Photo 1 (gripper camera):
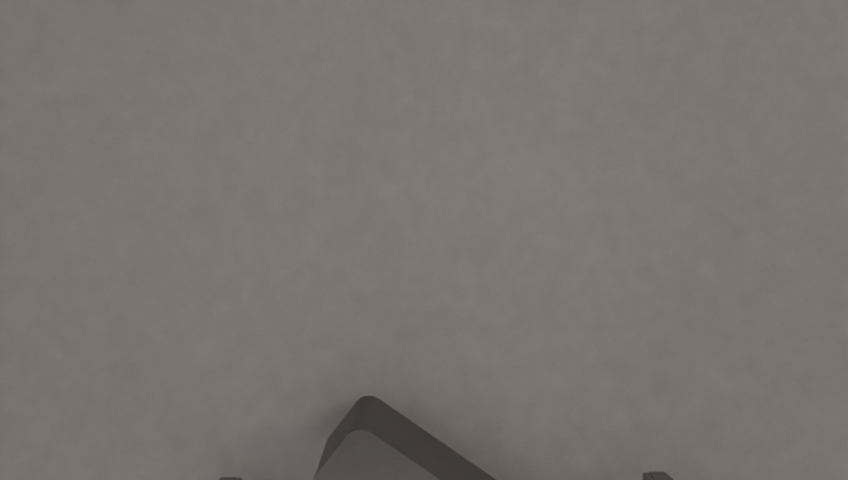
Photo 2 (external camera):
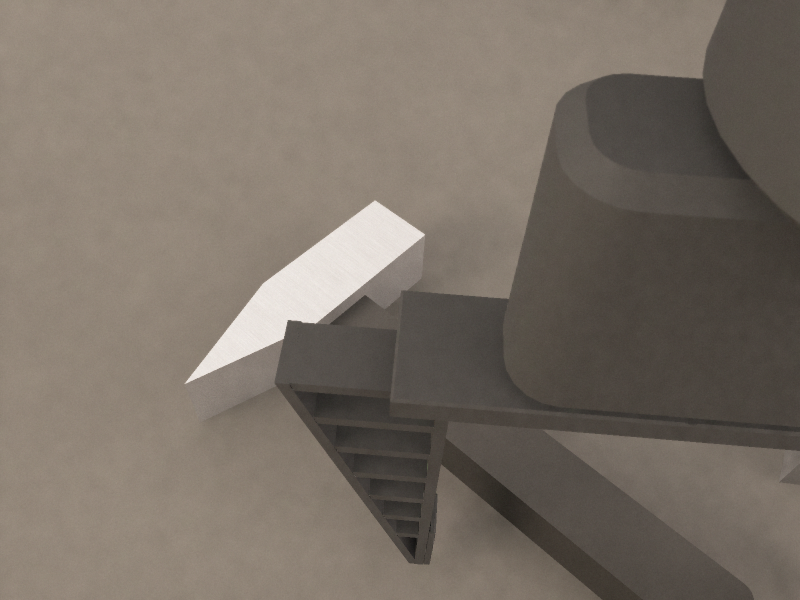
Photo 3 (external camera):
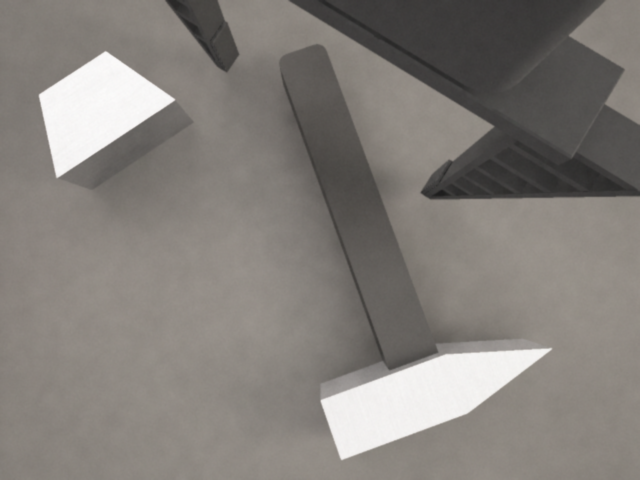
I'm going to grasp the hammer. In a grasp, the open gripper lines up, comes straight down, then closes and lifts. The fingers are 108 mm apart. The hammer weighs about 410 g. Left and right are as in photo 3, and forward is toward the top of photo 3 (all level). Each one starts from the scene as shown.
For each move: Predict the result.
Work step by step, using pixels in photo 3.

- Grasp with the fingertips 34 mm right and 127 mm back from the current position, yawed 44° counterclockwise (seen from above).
Open fingertips: [286, 423] and [519, 372]
Their height above the table: 7 mm
Way in: clear.
The fingers overlap it by 18 mm from their tips.
They meet a corner or a slope.
That's too steep for friction to hold.
Answer: It slips out as the fingers close.

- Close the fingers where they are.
Open fingertips: [233, 63] and [425, 183]
Their height above the table: 7 mm
Way in: clear.
The fingers overlap it by 12 mm from their tips.
Width at the pads: 48 mm
Once gripped, the pads press on it about 20° from head-on.
Weight: about 410 g
Center of mass: [407, 370], 122 mm horizontally from the middle of where it's gripped
That's more twist than the pads can resist.
Answer: It swings in the fingers, since they grip too far from its center of mass.
